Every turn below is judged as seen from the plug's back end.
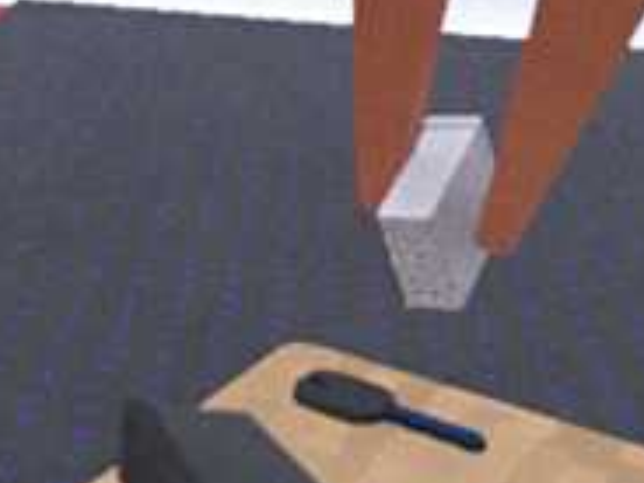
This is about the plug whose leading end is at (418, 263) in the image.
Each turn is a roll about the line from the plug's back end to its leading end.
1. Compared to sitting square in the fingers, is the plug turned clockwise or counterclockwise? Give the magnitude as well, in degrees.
clockwise, 22.0°
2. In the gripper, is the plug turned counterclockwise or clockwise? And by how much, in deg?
clockwise, 22.0°
